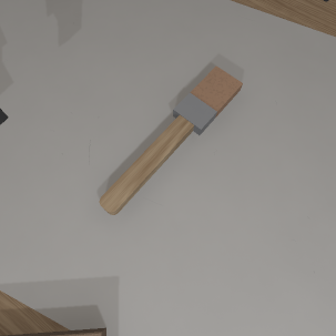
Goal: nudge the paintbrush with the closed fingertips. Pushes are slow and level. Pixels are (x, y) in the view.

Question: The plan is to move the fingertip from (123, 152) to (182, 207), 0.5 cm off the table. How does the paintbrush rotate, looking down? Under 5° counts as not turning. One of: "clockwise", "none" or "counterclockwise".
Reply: counterclockwise
